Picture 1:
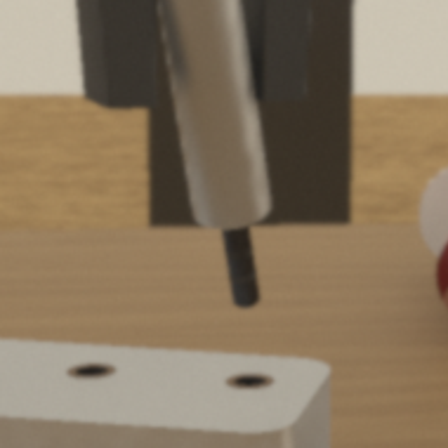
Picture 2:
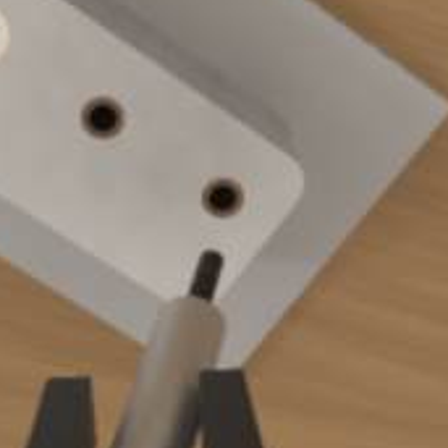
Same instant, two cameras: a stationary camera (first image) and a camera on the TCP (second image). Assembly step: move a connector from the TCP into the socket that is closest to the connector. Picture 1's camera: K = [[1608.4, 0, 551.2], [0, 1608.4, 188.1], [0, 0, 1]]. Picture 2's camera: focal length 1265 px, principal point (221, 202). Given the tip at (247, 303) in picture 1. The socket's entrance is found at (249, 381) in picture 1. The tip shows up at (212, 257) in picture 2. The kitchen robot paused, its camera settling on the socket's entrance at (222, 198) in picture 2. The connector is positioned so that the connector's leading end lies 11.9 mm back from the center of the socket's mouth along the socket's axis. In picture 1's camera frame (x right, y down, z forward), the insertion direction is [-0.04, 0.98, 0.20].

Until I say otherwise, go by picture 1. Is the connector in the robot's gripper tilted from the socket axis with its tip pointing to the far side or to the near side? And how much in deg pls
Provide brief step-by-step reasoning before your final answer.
If it were straight, the connector would be seen about 74° from end-on
It's seen about 56° from end-on
Its back end leans 74 - 56 = 18° to the near side, so its tip points to the far side
=> 18° to the far side
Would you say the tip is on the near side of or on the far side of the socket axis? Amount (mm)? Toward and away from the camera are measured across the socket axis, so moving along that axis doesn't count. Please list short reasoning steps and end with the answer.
Picture 1: tip at (247, 303), socket at (249, 381)
Picture 2: tip at (212, 257), socket at (222, 198)
Let g be the gap along the axis, d the offset away from picture 1's camera, and s the offset to the right in picture 1
s ≈ -0.3 mm
In picture 1 it looks 9.8 mm out along the axis: 0.95 g + 0.32 d = 9.8
In picture 2 it looks 8.0 mm out along the axis: 0.37 g - 0.82 d + 0.43 s = 8.0
Solving: g = 11.9 mm, d = -4.6 mm
=> 4.6 mm to the near side
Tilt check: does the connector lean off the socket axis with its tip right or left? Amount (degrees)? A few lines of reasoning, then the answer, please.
Tip at (247, 303)
30 mm back along its center line: (214, 92)
If it were straight, that would be at (247, 67)
The difference has a component of 32.1 px left
At about 8.52 px/mm, that's 32.1 / 8.52 = 3.8 mm
Its back end leans asin(3.8 / 30) = 7° that way, so its tip points right
=> 7° right
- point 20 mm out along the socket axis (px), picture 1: (249, 232)
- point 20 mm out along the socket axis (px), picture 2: (229, 253)
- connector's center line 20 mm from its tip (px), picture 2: (182, 354)
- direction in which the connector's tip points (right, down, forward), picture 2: [0.19, -0.58, 0.79]
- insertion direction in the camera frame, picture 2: [-0.05, -0.37, 0.93]
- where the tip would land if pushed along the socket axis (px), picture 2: (209, 224)
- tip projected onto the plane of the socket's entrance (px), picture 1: (247, 392)
